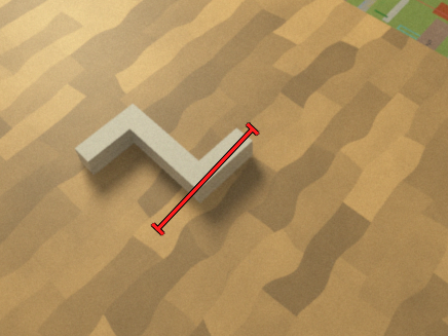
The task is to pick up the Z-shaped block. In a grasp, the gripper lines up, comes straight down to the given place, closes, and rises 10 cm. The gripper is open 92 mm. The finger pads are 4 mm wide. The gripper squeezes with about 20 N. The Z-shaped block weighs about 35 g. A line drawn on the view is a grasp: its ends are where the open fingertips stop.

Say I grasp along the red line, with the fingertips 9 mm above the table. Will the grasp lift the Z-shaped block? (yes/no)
yes
